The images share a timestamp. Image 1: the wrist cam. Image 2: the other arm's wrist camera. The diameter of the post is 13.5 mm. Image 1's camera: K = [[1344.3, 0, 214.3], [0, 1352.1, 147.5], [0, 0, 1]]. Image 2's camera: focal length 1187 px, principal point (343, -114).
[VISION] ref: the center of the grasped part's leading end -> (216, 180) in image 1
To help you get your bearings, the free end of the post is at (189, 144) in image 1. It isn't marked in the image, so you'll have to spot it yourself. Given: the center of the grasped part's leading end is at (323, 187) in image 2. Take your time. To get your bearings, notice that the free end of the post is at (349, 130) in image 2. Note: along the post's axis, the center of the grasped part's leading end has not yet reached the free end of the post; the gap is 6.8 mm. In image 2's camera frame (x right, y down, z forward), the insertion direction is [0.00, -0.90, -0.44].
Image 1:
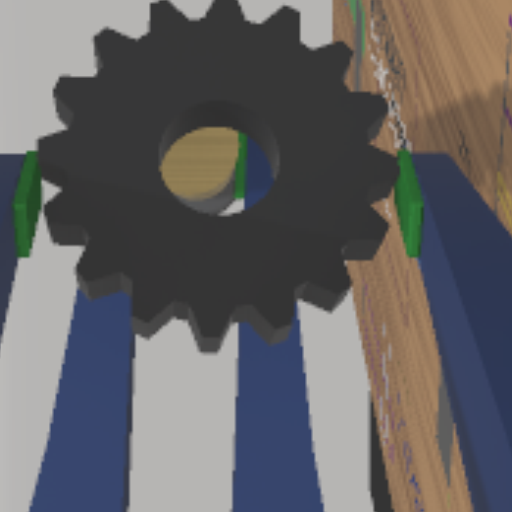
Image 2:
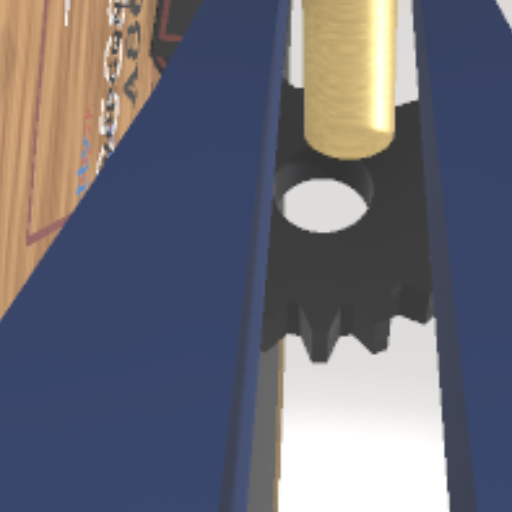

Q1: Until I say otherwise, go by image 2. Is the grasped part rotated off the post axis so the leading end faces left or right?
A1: right
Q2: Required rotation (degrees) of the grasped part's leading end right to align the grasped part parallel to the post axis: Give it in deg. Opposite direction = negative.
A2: -2
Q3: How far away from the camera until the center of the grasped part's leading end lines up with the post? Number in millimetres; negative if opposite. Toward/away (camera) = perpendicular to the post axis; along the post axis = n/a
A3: 5
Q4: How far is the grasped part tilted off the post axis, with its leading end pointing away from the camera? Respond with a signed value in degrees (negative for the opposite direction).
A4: -17
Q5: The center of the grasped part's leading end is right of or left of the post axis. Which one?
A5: left
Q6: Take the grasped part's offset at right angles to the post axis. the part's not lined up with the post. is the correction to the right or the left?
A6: to the right
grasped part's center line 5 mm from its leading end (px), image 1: (217, 168)
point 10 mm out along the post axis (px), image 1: (187, 140)
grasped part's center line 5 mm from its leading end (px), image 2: (322, 205)
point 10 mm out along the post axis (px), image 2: (348, 182)
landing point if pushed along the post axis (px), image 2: (322, 150)
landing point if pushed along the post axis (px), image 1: (216, 182)
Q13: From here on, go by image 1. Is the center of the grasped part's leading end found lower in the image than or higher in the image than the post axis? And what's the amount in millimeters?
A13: lower, 5 mm
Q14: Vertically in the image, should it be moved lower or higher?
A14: Higher
